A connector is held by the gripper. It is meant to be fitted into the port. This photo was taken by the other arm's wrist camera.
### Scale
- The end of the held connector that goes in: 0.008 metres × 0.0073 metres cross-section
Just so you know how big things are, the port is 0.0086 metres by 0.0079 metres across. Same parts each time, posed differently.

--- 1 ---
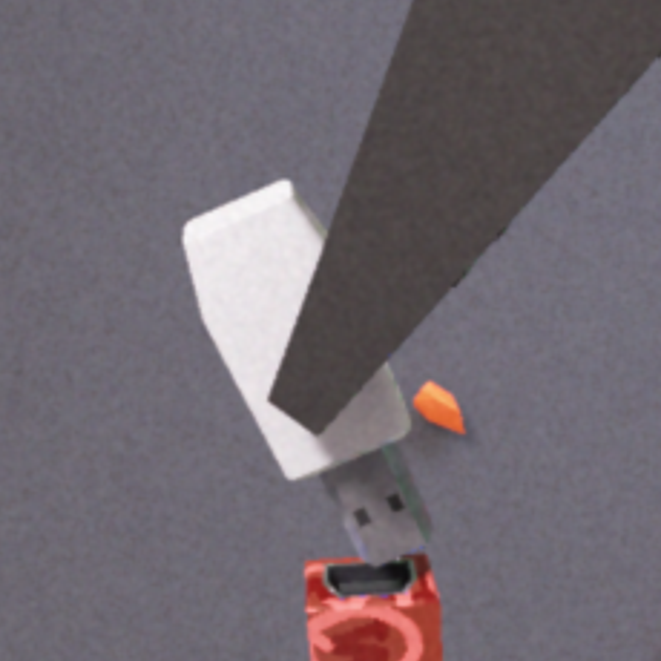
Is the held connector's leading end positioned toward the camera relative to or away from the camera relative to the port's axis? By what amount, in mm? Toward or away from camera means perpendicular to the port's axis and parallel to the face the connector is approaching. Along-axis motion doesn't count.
0 mm
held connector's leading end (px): (397, 542)
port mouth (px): (370, 578)

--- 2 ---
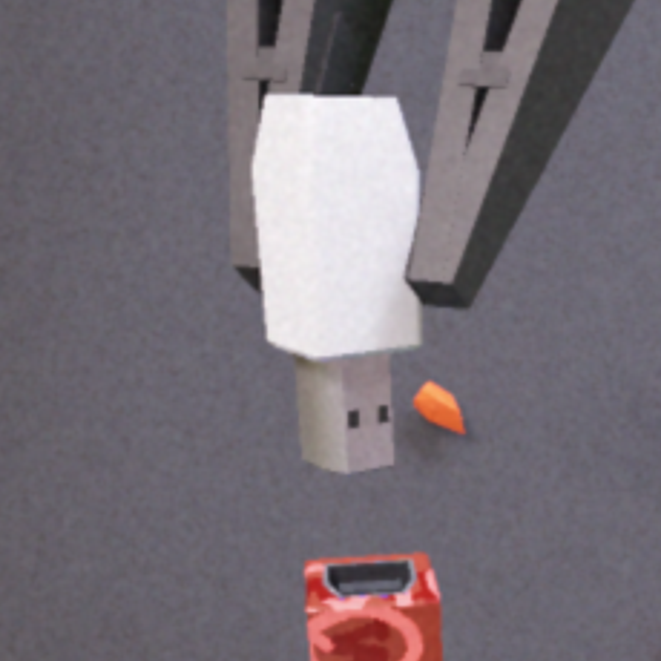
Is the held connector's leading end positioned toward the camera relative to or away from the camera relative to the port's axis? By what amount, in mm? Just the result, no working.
away, 9 mm
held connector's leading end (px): (352, 463)
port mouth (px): (370, 578)

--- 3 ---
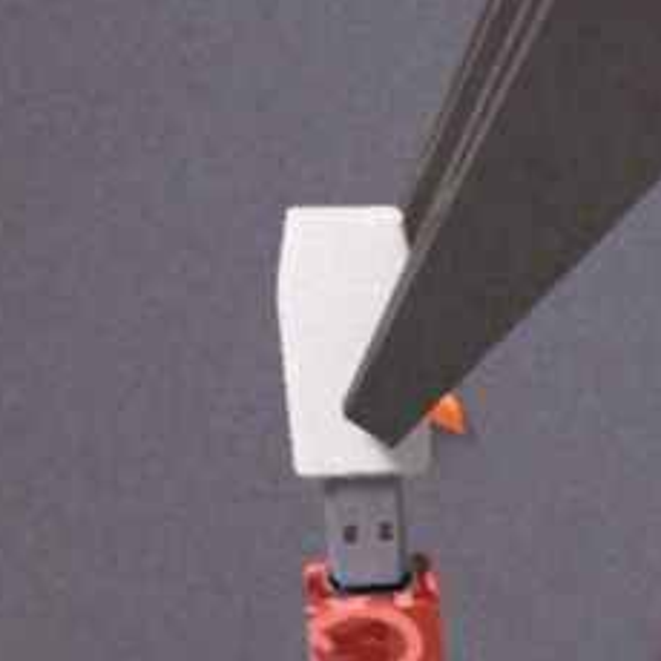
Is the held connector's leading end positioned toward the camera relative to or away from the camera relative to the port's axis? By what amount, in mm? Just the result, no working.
0 mm
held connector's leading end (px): (369, 571)
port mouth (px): (370, 578)

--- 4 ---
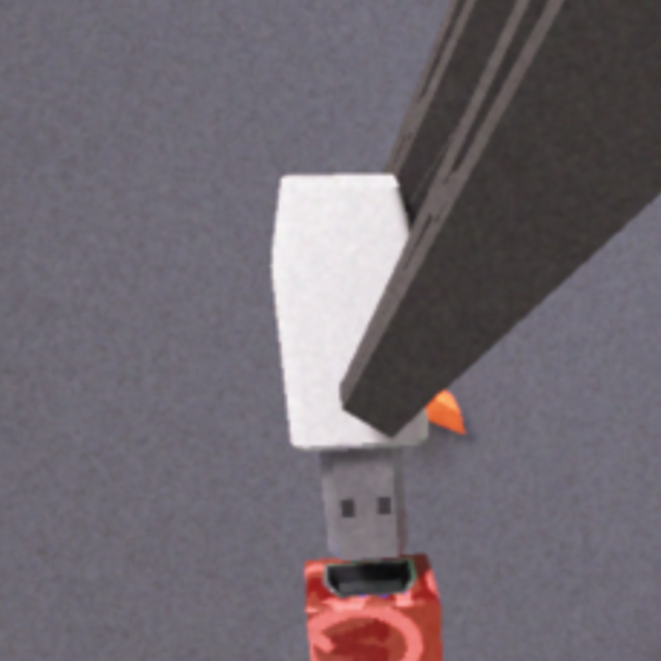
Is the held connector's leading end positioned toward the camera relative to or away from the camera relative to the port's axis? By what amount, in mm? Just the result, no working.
0 mm
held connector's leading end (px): (368, 547)
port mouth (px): (370, 578)

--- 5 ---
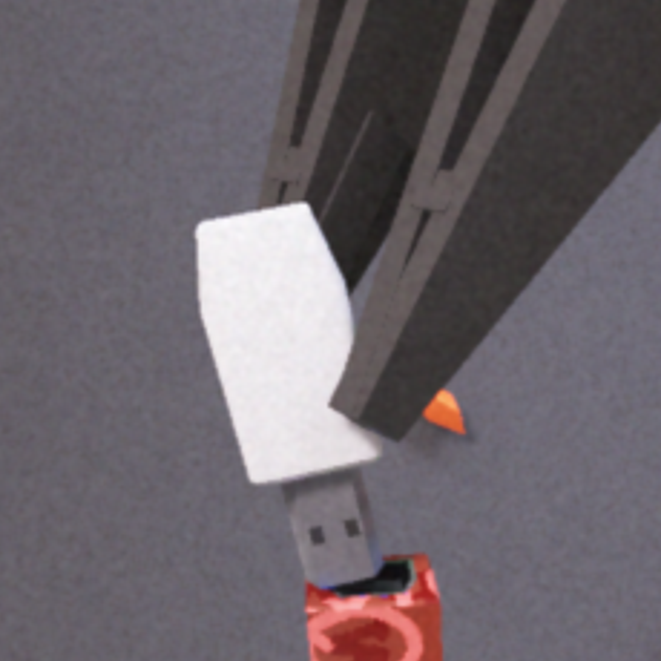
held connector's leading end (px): (345, 571)
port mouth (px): (370, 578)

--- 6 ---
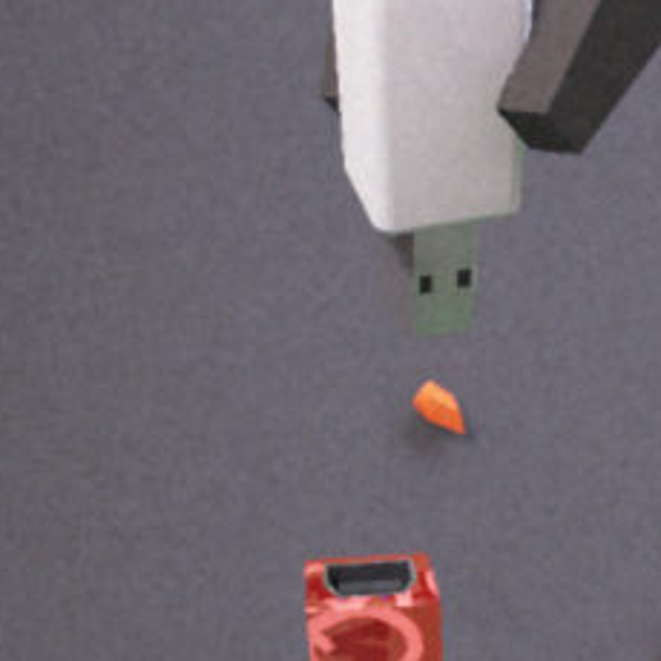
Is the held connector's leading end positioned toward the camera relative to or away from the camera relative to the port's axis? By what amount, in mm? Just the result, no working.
away, 1 mm
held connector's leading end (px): (432, 311)
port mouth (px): (370, 578)

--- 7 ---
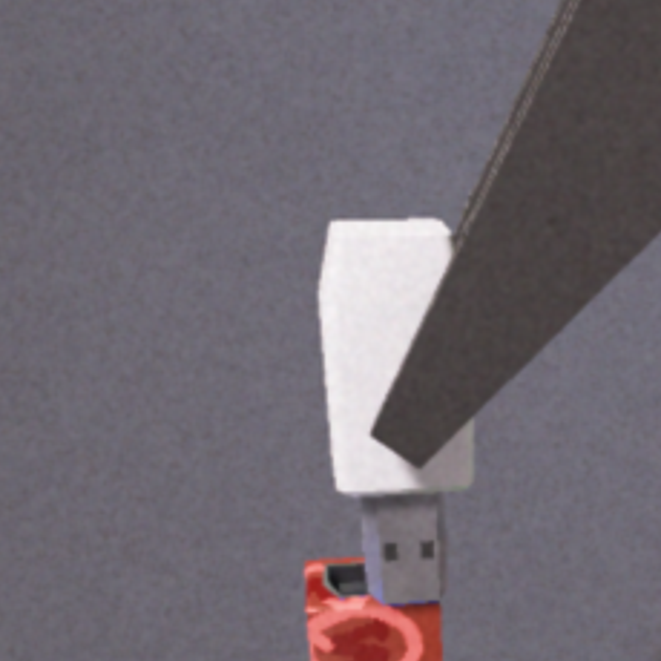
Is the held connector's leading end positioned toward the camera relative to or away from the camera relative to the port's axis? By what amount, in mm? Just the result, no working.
toward, 3 mm
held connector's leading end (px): (408, 589)
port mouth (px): (370, 578)
